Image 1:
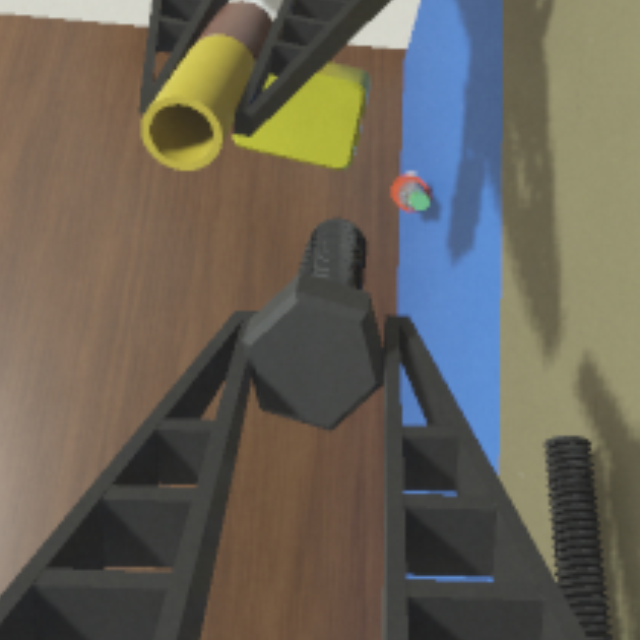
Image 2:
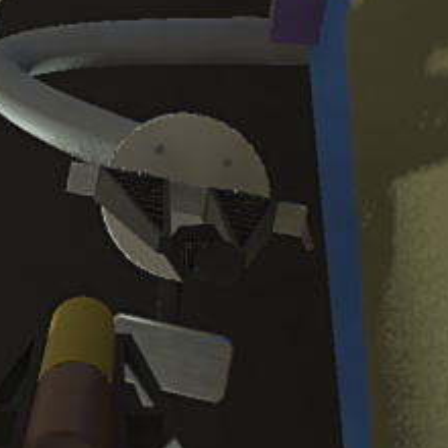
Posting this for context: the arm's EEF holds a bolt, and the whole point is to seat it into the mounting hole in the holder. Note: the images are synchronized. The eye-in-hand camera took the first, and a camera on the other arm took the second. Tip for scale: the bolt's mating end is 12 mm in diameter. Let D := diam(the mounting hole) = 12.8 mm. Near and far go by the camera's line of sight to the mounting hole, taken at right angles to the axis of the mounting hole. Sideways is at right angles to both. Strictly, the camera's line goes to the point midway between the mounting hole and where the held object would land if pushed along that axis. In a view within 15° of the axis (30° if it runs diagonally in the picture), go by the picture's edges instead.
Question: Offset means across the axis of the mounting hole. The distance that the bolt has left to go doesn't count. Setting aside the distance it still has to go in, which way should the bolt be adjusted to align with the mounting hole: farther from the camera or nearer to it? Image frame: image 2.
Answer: Farther
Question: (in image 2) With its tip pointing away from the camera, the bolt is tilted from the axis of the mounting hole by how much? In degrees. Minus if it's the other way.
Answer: -16
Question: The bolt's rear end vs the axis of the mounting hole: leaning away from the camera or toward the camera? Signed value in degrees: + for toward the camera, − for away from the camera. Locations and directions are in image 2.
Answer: -16
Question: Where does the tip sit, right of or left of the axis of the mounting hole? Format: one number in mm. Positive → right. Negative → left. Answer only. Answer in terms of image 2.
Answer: 36.1
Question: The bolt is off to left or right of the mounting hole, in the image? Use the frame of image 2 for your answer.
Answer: Right
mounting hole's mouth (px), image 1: [181, 133]
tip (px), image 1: [337, 246]
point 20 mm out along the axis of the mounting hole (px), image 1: [149, 186]
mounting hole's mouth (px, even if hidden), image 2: [83, 326]
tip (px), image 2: [219, 263]
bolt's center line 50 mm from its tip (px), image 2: [196, 253]
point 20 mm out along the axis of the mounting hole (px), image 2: [86, 295]
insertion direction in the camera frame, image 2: [-0.02, 0.16, -0.99]
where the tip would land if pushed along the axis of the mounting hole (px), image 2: [220, 265]
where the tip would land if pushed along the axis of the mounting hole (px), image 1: [338, 241]
